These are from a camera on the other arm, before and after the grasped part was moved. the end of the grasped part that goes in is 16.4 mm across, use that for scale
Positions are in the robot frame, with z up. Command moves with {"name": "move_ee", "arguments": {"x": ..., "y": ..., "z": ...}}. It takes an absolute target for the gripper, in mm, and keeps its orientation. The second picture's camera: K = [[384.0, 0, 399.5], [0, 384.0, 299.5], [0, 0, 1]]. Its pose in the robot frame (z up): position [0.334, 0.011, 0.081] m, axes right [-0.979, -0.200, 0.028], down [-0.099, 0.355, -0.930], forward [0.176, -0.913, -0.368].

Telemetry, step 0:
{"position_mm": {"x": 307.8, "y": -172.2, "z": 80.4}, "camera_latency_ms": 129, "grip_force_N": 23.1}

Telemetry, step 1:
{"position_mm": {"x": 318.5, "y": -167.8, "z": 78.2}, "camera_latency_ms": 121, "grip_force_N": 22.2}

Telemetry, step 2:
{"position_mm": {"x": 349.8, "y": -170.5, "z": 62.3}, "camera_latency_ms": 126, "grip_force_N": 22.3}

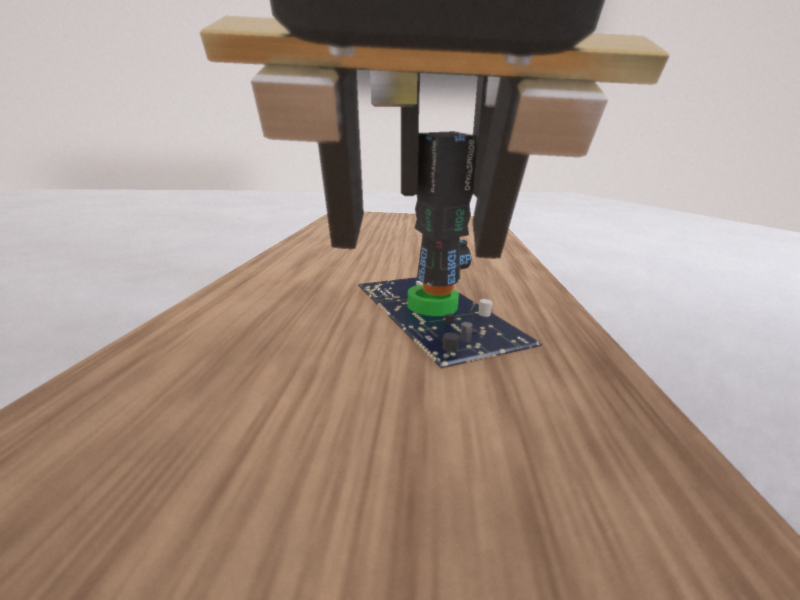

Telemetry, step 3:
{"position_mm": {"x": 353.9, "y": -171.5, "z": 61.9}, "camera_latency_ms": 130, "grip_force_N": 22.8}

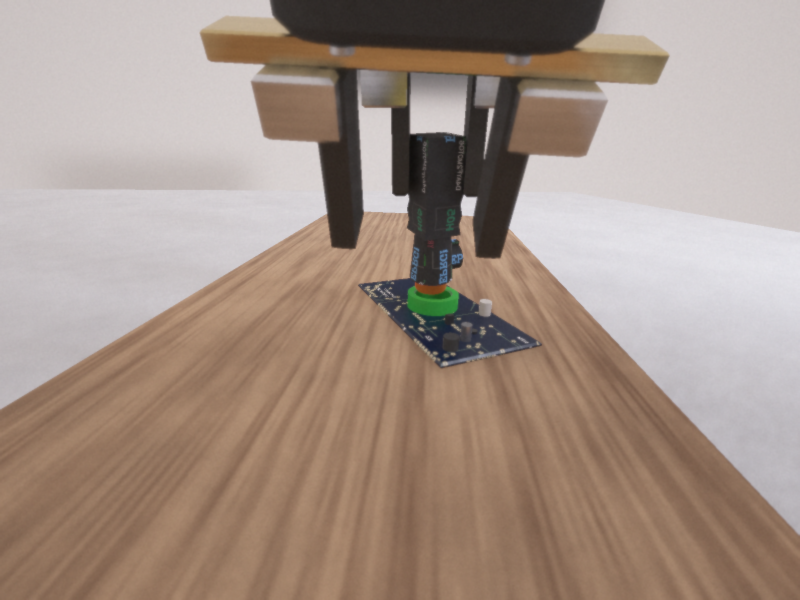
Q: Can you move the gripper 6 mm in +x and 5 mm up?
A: {"name": "move_ee", "arguments": {"x": 359.9, "y": -171.5, "z": 66.9}}

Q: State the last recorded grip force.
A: 22.8 N

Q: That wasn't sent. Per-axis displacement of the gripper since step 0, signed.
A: {"x": 46.1, "y": 0.7, "z": -18.5}
